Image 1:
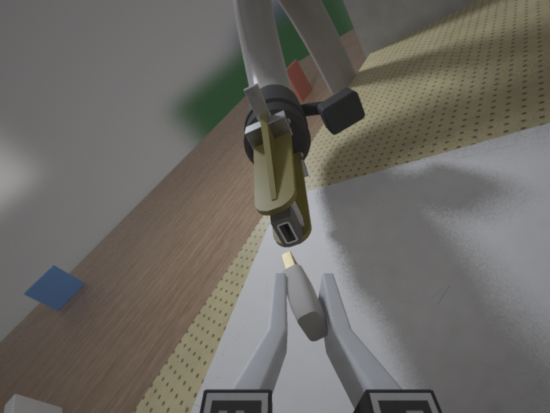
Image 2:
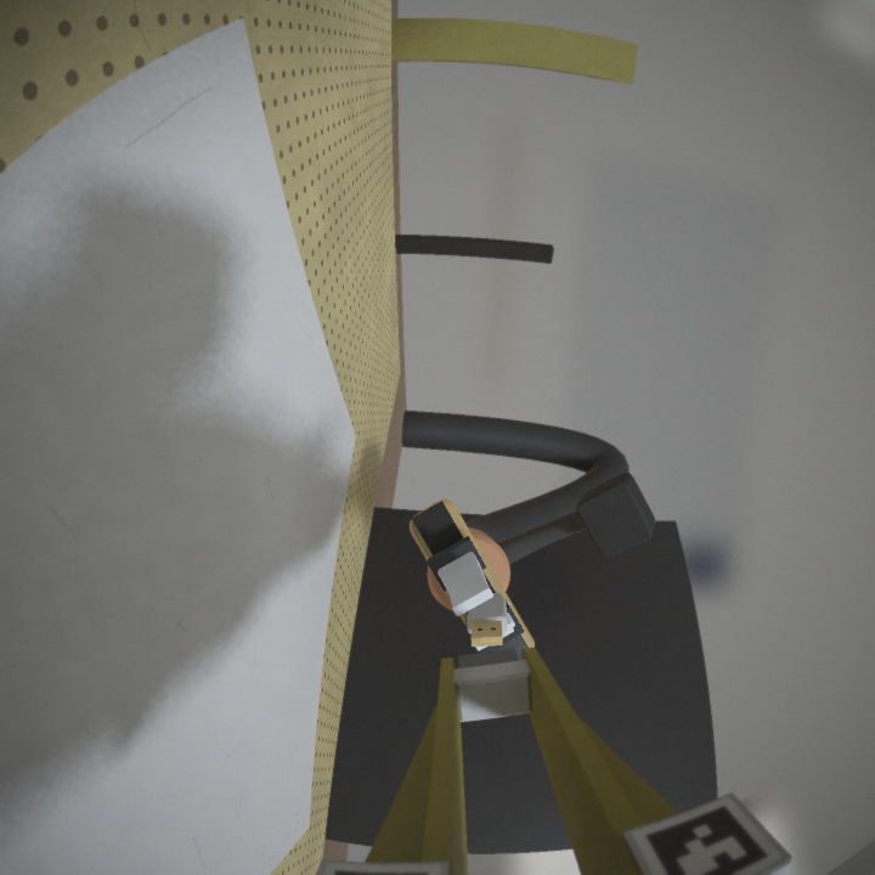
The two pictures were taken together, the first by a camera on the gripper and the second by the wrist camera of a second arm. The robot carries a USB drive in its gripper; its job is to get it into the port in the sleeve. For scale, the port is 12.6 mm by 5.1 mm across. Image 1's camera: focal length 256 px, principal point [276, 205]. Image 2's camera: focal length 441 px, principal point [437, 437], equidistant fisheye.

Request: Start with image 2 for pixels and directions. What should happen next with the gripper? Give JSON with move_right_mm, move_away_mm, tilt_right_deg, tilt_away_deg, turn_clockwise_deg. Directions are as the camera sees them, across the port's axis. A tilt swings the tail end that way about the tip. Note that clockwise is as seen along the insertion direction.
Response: {"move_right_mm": -1.6, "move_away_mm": 0.5, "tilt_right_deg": -8, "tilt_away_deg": 10, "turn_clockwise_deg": 2}
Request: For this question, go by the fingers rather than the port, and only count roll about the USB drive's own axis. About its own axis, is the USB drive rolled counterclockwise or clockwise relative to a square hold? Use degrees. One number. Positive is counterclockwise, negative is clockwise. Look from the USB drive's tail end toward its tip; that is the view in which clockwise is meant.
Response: 26
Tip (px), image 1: [291, 262]
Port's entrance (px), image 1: [287, 233]
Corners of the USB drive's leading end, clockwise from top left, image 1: [280, 254], [289, 250], [300, 268], [292, 273]
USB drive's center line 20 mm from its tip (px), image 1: [302, 293]
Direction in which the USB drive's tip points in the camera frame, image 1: [-0.16, -0.41, 0.90]
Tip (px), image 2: [486, 641]
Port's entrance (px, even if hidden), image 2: [487, 666]
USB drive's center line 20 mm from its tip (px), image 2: [487, 616]
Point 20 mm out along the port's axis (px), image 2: [483, 645]
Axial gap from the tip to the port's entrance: 21.7 mm
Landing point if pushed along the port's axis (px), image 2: [492, 664]
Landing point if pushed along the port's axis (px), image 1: [287, 230]
